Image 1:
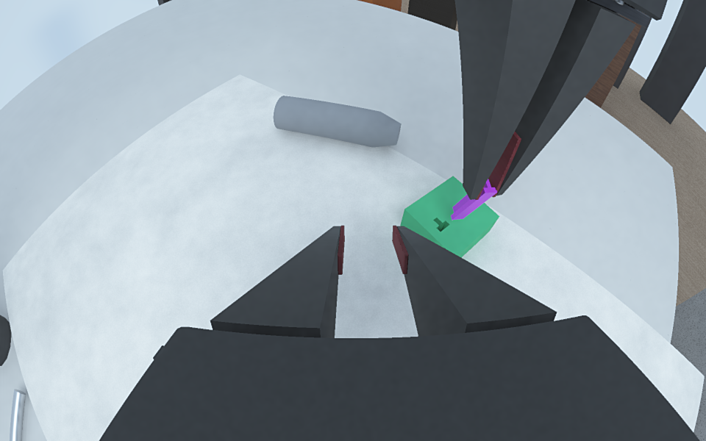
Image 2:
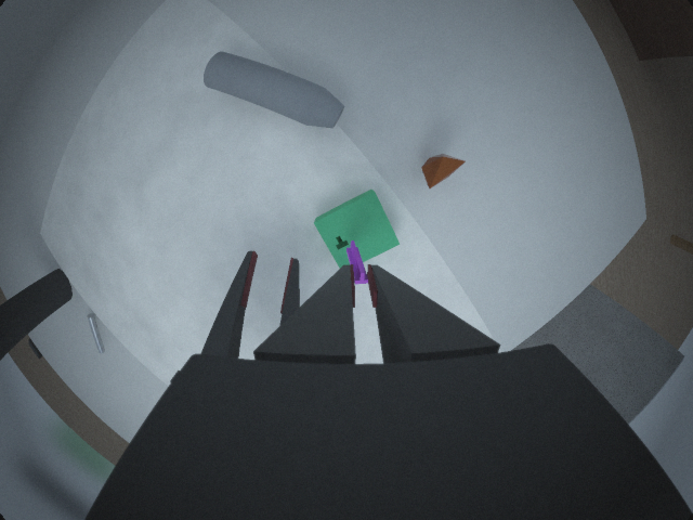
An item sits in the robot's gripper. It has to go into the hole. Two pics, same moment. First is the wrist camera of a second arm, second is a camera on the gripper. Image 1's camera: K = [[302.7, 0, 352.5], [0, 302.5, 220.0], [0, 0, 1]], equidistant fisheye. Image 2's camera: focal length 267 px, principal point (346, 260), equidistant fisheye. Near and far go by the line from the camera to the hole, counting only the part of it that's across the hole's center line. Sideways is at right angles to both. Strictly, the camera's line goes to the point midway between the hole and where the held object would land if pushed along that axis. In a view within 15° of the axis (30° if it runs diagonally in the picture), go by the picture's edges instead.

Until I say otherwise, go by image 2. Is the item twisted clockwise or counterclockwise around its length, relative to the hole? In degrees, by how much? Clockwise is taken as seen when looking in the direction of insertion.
clockwise, 28°
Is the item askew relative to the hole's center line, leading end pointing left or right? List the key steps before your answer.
Leading end at (352, 245)
30 mm back along its center line: (359, 270)
If it were straight, that would be at (354, 260)
The difference has a component of 4.7 px right
At about 1.6 px/mm, that's 4.7 / 1.6 = 2.9 mm
Its rear end leans asin(2.9 / 30) = 6° that way, so its leading end points left
So: left
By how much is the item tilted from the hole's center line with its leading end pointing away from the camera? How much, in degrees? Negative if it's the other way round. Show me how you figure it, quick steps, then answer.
If it were straight, the item would be seen about 18° from end-on
It's seen about 33° from end-on
Its rear end leans 33 - 18 = 15° away from the camera, so its leading end points towards the camera
So: -15
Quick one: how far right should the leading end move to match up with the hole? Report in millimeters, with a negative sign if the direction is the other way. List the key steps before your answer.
Leading end at (352, 245), hole at (340, 241)
Gap along the axis ≈ 9.3 mm
Pushed straight in, it lands at (351, 241)
Its miss has a component of 11.0 px right
Scale that way ≈ 1.33 px/mm
Offset = 11.0 / 1.33 = 8.3 mm
So: -8.3
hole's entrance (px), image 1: (440, 223)
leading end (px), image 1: (455, 213)
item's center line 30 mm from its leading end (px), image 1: (480, 192)
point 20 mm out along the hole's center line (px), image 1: (448, 204)
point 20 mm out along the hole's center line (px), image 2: (340, 250)
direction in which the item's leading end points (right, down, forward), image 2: [-0.14, -0.57, 0.81]
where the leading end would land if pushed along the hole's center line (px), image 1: (451, 221)
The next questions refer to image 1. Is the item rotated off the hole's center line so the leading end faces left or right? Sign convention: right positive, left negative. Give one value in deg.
-14
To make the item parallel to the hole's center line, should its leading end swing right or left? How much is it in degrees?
right, 14°
